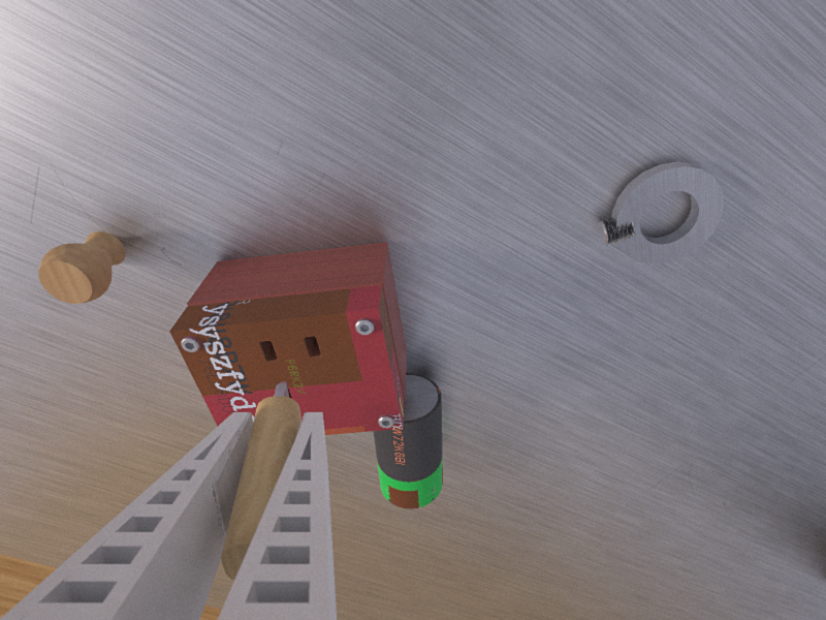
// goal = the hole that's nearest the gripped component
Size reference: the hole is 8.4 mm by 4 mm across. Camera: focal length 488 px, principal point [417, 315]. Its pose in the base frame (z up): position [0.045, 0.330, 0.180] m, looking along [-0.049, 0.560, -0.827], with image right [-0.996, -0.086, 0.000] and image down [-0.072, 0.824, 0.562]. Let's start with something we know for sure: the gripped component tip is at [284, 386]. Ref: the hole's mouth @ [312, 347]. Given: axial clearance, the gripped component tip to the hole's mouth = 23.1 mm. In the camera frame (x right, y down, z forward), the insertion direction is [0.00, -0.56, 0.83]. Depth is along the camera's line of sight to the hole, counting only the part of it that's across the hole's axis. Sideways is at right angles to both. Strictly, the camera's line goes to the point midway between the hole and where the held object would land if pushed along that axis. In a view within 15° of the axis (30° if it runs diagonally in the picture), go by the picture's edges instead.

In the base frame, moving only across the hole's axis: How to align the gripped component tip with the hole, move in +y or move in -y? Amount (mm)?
+y, 3 mm
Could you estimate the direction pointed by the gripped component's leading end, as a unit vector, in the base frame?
[0.11, 0.05, -0.99]
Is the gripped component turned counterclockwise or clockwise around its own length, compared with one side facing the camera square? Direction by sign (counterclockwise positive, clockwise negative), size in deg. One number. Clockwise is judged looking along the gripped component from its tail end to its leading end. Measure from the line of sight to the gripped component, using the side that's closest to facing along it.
16
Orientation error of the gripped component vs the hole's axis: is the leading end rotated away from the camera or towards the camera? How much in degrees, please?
away, 4°
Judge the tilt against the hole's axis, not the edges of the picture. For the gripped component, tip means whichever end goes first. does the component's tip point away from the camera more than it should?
yes
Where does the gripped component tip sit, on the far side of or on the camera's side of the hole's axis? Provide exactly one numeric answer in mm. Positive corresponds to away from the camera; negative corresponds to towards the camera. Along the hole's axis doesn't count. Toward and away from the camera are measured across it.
-2
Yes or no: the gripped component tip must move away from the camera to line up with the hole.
yes
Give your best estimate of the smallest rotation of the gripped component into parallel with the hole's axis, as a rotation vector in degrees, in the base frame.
[-3, 6, 0]
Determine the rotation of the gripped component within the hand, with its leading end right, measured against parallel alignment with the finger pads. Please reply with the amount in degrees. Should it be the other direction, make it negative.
-7
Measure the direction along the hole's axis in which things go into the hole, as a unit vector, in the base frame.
[0.00, 0.00, -1.00]
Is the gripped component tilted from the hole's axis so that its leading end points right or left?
left
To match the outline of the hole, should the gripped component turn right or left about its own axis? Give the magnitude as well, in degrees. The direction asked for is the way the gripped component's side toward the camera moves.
left, 7°
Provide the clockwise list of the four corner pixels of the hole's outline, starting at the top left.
[303, 337], [315, 336], [321, 356], [310, 357]
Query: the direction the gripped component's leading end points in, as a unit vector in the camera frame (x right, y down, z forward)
[-0.11, -0.53, 0.84]
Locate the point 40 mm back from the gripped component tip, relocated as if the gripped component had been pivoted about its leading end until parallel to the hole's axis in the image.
[245, 506]
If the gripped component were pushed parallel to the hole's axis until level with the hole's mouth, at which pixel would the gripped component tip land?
[300, 339]
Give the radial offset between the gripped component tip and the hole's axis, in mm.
5 mm
